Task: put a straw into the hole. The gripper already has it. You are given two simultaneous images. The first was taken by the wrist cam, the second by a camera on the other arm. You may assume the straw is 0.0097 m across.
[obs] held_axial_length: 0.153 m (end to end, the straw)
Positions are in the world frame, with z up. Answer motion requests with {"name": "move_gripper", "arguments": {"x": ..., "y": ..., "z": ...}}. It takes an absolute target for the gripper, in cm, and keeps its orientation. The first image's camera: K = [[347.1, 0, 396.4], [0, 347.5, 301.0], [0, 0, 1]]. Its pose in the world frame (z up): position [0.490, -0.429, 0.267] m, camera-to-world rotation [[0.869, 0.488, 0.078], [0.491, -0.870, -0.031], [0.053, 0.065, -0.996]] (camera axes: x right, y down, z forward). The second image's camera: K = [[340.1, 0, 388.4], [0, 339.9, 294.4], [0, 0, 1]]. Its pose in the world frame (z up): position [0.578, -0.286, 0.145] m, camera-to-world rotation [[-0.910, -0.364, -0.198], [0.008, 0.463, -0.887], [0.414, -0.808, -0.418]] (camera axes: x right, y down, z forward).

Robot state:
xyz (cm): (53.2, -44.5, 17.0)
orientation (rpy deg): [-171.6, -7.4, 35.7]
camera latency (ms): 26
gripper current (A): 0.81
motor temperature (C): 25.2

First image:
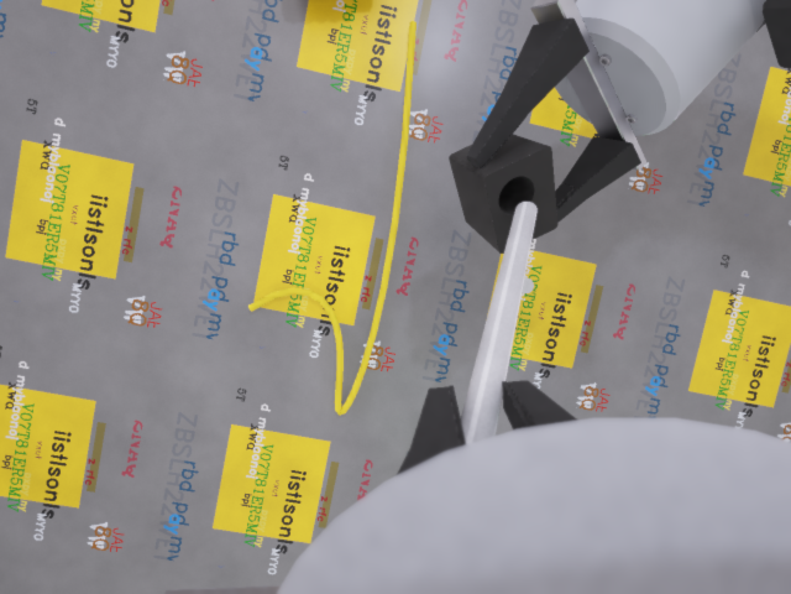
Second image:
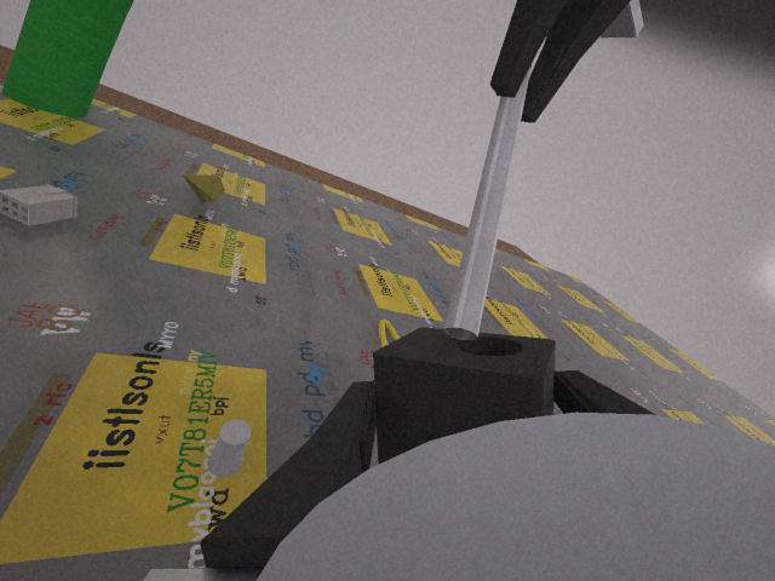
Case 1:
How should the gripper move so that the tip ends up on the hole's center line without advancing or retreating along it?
{"name": "move_gripper", "arguments": {"x": 52.5, "y": -44.3, "z": 17.4}}
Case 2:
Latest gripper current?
0.81 A
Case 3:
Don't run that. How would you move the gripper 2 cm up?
{"name": "move_gripper", "arguments": {"x": 53.2, "y": -44.5, "z": 19.0}}
